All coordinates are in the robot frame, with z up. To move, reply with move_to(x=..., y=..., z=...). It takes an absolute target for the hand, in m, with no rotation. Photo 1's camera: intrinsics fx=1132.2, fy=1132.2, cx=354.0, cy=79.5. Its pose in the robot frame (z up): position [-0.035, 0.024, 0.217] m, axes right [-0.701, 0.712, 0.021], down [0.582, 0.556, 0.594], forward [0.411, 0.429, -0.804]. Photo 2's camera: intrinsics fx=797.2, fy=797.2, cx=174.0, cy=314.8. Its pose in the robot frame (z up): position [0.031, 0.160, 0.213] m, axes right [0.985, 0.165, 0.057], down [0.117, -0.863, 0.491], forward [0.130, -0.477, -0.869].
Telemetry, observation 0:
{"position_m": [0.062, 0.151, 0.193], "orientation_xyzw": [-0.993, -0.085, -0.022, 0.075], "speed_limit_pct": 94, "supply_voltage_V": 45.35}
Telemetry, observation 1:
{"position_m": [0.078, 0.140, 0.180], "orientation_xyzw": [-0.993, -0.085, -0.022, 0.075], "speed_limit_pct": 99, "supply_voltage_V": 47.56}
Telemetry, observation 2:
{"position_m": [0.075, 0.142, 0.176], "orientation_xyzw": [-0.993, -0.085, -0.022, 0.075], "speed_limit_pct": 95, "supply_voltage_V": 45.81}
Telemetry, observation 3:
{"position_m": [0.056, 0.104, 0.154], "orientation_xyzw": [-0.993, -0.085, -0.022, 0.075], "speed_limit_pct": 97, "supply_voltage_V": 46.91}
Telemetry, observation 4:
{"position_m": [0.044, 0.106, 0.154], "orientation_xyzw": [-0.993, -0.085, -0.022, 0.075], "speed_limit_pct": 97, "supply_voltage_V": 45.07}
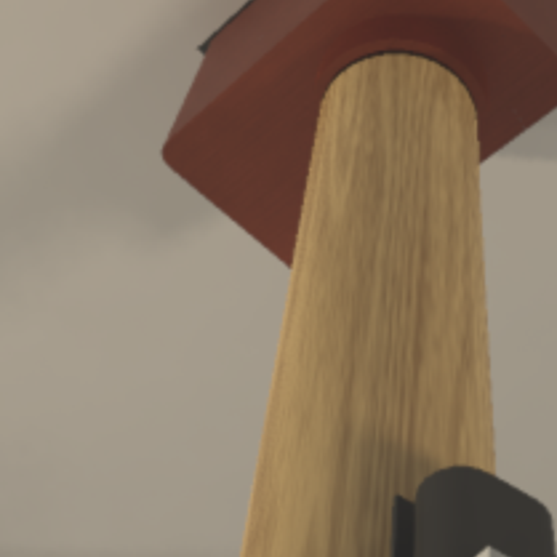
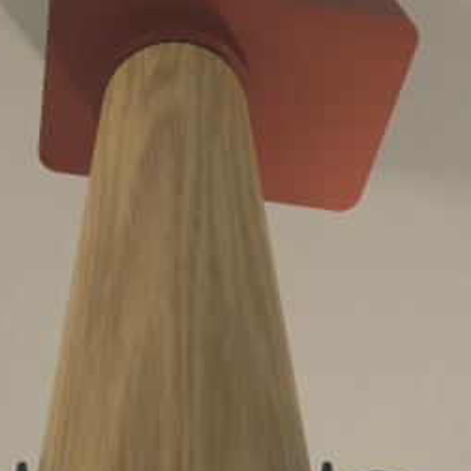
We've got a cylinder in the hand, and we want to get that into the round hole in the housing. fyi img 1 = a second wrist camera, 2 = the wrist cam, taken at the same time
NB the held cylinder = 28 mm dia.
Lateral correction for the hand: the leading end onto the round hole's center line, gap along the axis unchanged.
move_to(x=0.044, y=0.106, z=0.154)

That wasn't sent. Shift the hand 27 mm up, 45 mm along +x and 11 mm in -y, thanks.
move_to(x=0.089, y=0.095, z=0.181)
